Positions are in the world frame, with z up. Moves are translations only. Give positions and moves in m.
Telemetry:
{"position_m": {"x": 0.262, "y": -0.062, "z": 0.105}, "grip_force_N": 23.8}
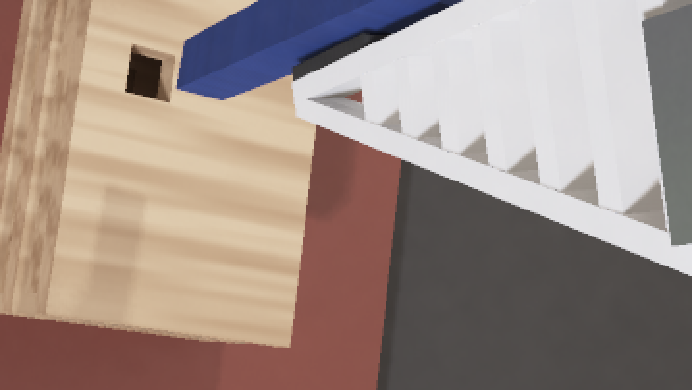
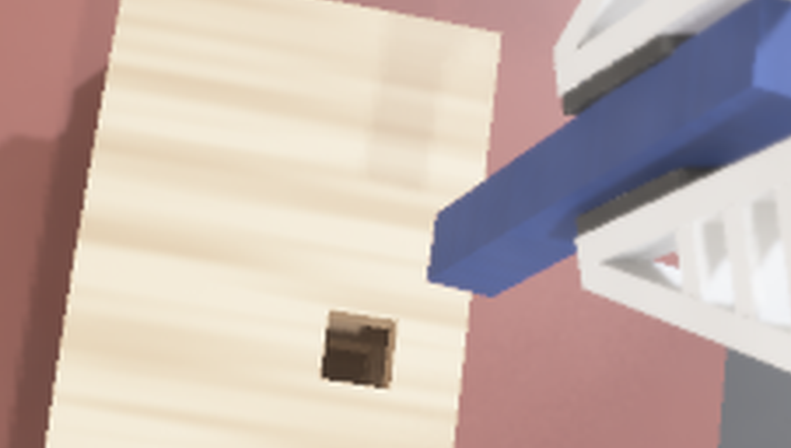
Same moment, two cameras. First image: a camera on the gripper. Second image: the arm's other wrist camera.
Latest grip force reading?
23.8 N
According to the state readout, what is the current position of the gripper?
{"x": 0.262, "y": -0.062, "z": 0.105}
